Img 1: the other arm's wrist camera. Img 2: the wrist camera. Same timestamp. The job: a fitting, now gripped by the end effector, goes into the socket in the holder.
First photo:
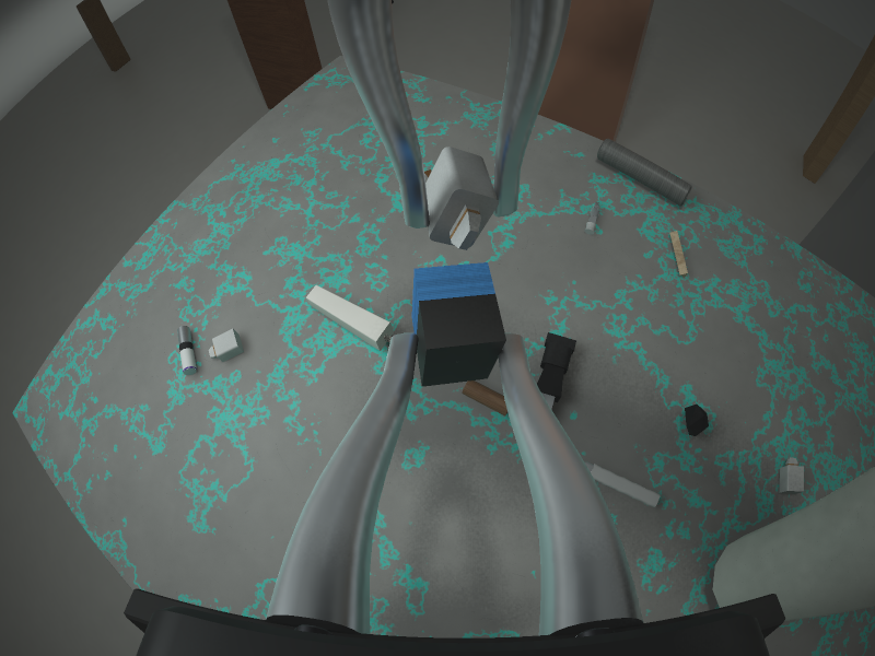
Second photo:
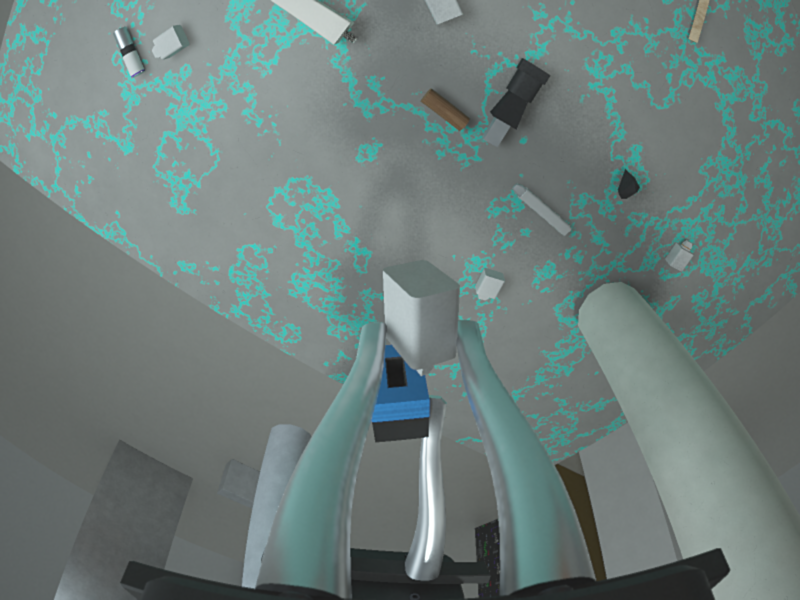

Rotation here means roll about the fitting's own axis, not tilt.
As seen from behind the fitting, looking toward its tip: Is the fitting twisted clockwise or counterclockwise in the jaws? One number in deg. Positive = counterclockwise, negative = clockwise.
27
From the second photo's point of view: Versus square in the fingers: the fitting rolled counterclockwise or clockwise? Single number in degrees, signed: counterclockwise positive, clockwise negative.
27
